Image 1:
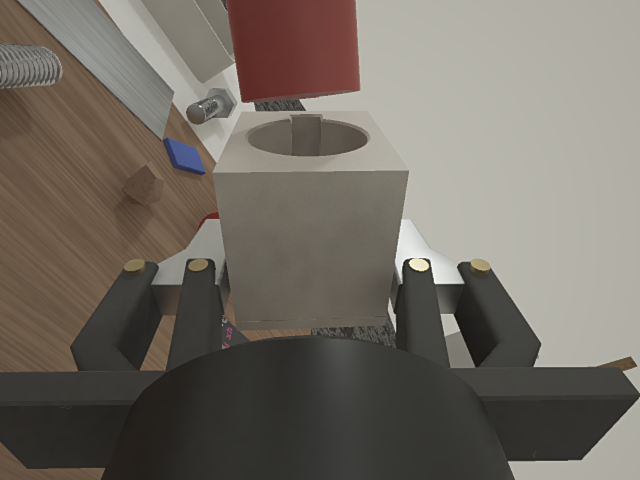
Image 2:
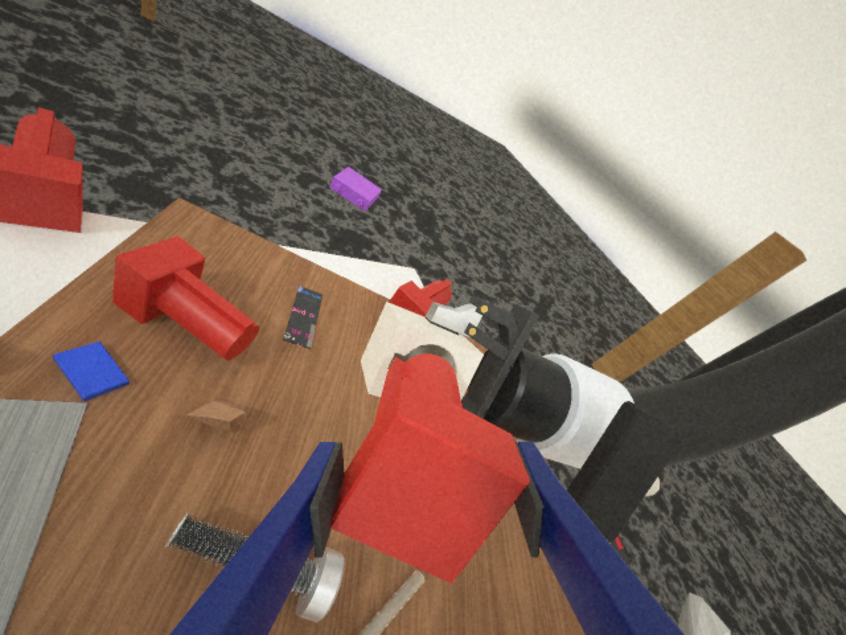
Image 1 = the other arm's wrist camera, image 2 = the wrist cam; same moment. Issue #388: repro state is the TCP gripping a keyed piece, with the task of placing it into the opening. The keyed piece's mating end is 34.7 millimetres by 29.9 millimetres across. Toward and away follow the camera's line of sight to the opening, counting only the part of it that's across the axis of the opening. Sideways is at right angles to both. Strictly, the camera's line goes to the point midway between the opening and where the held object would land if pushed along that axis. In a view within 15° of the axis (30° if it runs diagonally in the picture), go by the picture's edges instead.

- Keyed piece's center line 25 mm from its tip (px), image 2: [426, 407]
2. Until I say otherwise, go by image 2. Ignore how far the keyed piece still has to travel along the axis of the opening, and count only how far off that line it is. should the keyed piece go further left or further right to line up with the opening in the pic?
further right
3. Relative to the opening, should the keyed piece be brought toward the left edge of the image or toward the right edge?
It should be brought toward the right edge.
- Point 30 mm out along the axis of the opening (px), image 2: [445, 400]
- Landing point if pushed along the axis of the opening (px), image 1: [301, 132]
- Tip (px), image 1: [301, 96]
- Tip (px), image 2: [426, 382]
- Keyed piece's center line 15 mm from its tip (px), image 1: [294, 29]
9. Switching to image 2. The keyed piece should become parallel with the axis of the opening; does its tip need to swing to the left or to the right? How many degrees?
12.4° left
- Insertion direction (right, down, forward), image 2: [-0.25, -0.27, 0.93]
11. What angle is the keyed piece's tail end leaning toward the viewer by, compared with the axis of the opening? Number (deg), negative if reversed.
8.0
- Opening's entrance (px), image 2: [427, 373]
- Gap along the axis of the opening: 9.0 mm
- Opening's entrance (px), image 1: [308, 134]
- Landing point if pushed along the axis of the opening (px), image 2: [422, 374]
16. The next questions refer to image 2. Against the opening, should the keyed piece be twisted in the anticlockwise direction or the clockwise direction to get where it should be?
anticlockwise
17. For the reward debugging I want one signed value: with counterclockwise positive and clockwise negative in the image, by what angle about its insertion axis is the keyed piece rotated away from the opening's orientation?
-5.0°
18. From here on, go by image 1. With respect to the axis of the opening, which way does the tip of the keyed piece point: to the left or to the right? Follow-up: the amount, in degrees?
5.7° right
